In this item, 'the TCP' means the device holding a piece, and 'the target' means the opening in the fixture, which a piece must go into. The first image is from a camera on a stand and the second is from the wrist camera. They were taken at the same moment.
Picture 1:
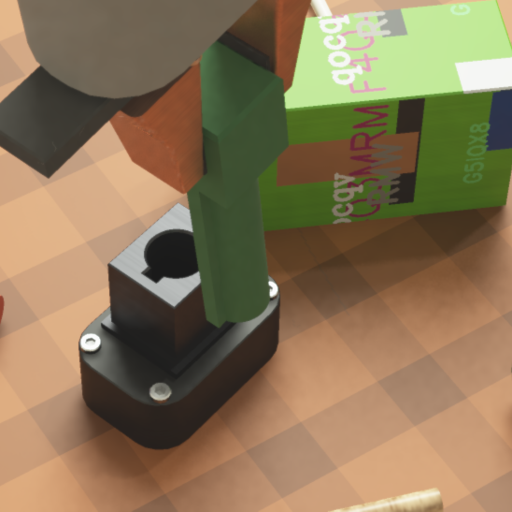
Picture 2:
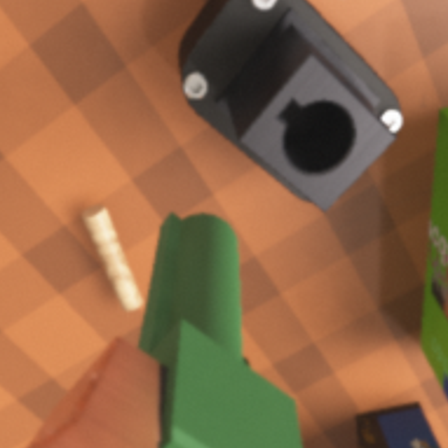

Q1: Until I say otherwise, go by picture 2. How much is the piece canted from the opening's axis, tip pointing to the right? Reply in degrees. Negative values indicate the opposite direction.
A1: 4
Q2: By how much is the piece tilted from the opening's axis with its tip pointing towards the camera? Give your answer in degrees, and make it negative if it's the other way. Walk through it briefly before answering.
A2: Tip at (203, 247)
50 mm back along its center line: (196, 371)
If it were straight, that would be at (225, 389)
The difference has a component of 25.1 px nearer to the camera
At about 4.68 px/mm, that's 25.1 / 4.68 = 5.4 mm
Its tail end leans asin(5.4 / 50) = 6° that way, so its tip points further from the camera
Answer: -6
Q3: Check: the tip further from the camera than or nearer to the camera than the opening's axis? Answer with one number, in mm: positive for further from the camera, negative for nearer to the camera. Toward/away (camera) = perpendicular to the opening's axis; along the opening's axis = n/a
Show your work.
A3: Picture 2: tip at (203, 247), opening at (318, 139)
Picture 1: tip at (239, 296), opening at (176, 253)
Let g be the gap along the axis, d the offset away from picture 2's camera, and s the offset to the right in picture 2
s ≈ -32.0 mm
In picture 2 it looks 5.8 mm out along the axis: 0.4 g + 0.89 d + 0.21 s = 5.8
In picture 1 it looks -11.0 mm out along the axis: 0.64 g + 0.23 d + 0.73 s = -11.0
Solving: g = 17.0 mm, d = 6.4 mm
Answer: 6.4
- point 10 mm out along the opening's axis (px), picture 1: (175, 229)
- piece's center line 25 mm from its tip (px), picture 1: (232, 240)
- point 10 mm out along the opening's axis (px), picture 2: (327, 156)
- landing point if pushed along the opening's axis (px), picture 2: (197, 212)
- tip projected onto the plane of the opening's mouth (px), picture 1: (238, 337)
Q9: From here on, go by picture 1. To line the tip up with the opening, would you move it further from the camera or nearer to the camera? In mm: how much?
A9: 28.2 mm further
